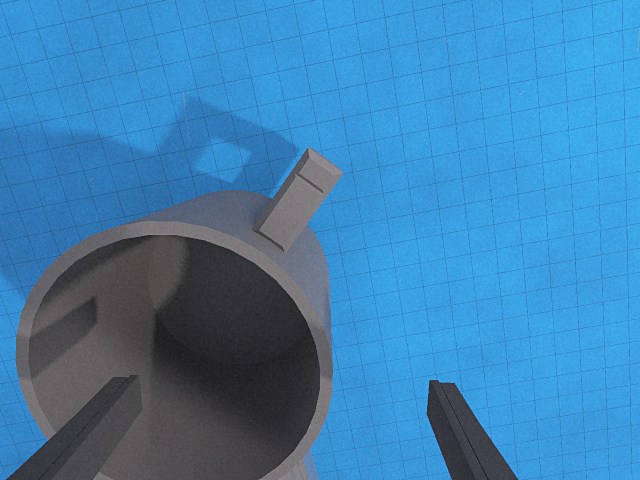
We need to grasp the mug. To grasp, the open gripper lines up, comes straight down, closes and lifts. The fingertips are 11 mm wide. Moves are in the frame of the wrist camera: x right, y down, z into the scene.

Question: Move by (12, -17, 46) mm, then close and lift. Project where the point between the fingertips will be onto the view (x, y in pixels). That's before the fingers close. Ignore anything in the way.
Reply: (326, 304)

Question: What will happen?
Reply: It's held firmly, and lifts cleanly.

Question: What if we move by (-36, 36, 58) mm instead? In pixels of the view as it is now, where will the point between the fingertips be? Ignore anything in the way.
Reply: (211, 424)

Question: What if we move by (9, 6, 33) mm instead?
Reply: (318, 374)
